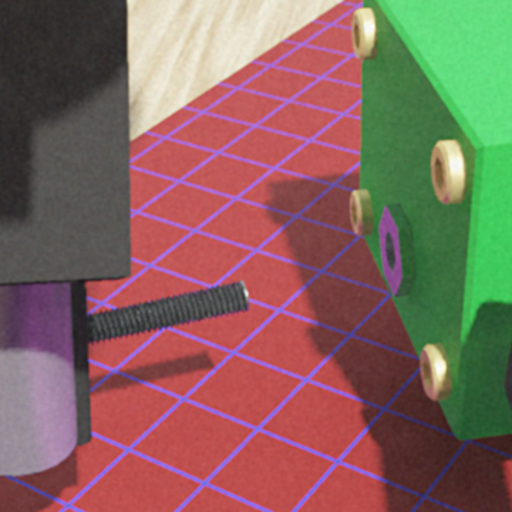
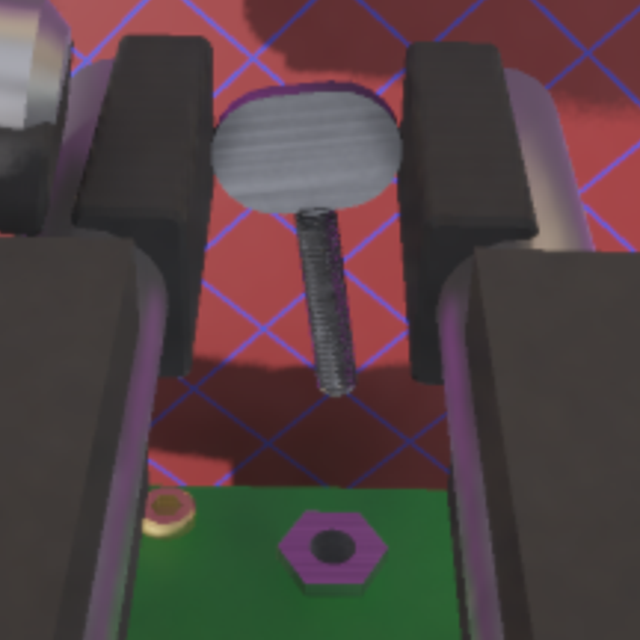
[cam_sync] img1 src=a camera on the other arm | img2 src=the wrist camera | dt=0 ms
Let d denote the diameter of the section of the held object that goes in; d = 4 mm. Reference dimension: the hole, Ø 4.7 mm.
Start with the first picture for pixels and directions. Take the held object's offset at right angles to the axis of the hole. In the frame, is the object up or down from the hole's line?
It's down from the line in the frame.

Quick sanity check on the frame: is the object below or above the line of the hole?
Below

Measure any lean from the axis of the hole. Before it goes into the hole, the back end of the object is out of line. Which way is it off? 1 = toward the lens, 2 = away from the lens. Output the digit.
1

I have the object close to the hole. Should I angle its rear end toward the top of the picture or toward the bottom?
Top

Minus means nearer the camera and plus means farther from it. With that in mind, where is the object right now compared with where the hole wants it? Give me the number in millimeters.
+2.1 mm

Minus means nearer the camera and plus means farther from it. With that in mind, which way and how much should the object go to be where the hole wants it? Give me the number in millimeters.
-2.1 mm

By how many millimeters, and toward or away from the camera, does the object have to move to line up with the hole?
2.1 mm toward the camera.
